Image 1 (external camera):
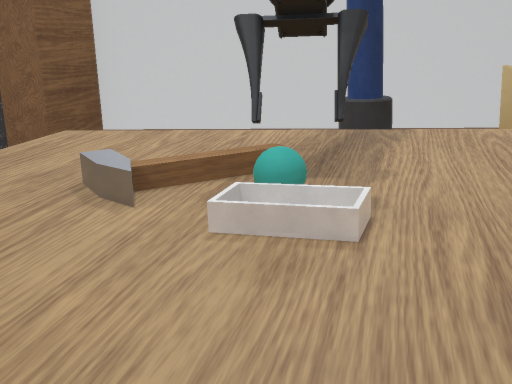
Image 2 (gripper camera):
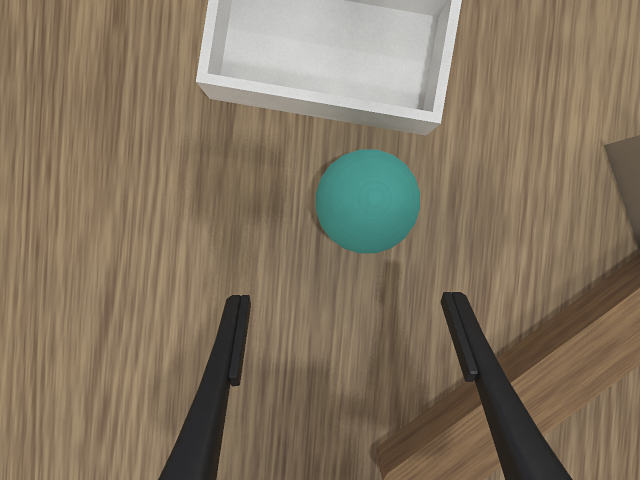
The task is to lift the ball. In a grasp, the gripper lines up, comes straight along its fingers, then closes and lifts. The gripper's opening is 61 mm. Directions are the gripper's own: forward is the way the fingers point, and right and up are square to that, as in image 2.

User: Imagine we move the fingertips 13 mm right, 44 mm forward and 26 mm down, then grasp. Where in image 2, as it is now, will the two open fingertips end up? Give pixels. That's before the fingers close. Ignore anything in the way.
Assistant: (297, 259) and (434, 257)

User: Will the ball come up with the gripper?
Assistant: No
